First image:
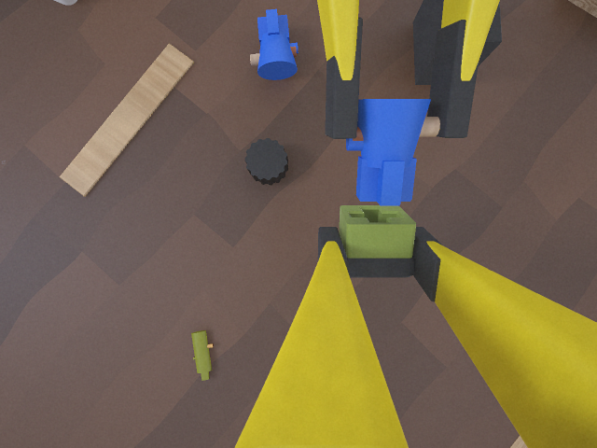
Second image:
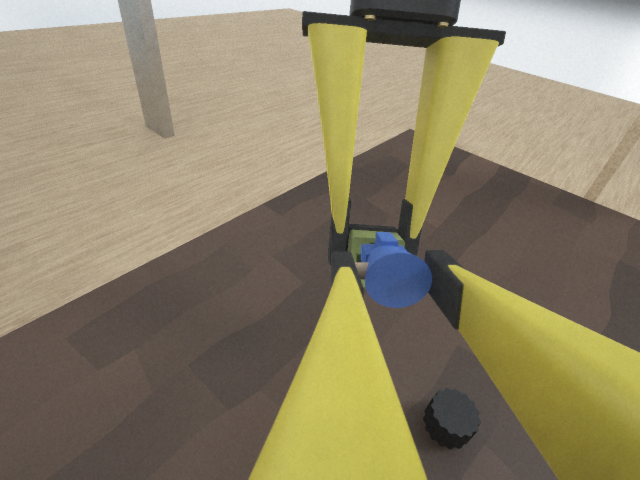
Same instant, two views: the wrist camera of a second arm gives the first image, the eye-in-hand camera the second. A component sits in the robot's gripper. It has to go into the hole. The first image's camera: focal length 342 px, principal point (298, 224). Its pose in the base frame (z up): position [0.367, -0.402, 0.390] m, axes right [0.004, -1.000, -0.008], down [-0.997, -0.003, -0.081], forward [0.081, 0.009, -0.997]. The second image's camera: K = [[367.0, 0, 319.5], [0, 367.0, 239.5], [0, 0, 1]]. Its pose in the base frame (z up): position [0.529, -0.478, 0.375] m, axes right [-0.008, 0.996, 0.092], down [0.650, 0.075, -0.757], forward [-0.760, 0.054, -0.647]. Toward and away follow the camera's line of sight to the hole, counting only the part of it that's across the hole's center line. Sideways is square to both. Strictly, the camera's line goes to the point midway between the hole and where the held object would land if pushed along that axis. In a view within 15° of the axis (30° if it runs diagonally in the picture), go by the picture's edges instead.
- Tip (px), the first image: (383, 199)
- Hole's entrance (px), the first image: (375, 214)
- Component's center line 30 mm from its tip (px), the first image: (389, 123)
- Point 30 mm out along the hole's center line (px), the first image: (380, 145)
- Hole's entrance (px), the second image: (375, 263)
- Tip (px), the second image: (381, 251)
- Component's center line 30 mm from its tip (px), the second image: (393, 273)
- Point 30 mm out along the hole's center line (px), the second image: (387, 286)
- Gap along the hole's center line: 9.7 mm
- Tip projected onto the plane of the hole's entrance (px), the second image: (377, 245)
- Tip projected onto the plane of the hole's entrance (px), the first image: (381, 221)
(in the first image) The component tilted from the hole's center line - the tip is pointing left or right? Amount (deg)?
0°
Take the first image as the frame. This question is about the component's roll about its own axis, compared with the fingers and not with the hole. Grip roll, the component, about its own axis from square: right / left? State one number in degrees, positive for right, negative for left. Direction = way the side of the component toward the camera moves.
-3
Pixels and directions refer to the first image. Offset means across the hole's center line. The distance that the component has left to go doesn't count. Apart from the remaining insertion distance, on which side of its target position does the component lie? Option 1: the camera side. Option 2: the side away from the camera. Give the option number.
1
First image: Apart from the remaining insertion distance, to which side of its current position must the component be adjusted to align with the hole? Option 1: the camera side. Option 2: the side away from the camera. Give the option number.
2
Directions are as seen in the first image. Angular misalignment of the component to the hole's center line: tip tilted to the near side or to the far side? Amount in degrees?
0°
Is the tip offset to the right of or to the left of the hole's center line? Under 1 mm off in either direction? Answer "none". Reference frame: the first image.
Right
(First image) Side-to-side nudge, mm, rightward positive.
-2.9 mm
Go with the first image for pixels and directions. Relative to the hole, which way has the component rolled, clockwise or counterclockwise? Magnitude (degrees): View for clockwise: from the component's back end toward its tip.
Counterclockwise, 1°
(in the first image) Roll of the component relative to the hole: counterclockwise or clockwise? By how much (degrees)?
Counterclockwise, 1°
